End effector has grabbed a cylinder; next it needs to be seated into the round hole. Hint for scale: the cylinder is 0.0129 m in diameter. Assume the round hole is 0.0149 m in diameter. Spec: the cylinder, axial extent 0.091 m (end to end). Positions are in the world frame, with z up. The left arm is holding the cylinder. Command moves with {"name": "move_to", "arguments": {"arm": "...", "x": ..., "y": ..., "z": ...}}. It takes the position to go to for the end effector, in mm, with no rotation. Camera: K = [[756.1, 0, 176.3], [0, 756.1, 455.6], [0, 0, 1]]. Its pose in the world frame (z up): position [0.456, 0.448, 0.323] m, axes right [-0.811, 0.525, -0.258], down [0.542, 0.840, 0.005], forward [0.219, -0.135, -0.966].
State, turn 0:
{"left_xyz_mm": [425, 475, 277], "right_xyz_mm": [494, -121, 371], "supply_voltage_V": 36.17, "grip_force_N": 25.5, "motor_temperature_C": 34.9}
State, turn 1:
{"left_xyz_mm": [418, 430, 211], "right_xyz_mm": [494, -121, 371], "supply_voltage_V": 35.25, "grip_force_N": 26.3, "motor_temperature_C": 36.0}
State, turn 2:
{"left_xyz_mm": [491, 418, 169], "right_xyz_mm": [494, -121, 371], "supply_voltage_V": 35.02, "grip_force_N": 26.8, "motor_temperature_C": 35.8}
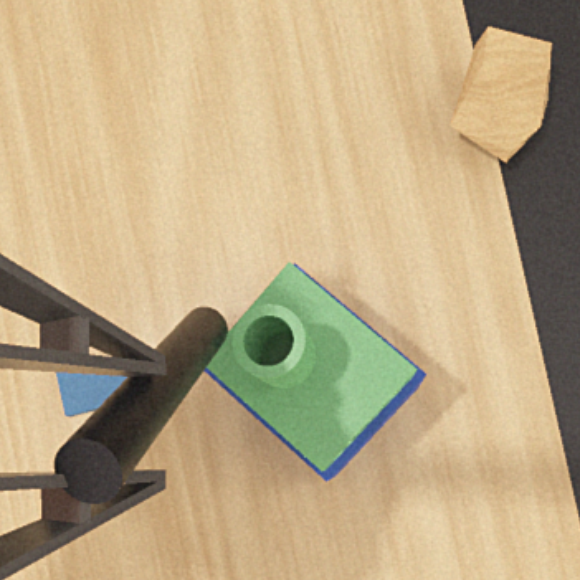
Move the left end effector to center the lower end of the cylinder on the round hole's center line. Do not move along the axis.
{"name": "move_to", "arguments": {"arm": "left", "x": 479, "y": 428, "z": 169}}
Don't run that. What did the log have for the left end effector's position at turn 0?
[425, 475, 277]
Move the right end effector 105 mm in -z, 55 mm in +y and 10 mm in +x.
{"name": "move_to", "arguments": {"arm": "right", "x": 504, "y": -66, "z": 266}}
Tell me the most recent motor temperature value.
35.8 C
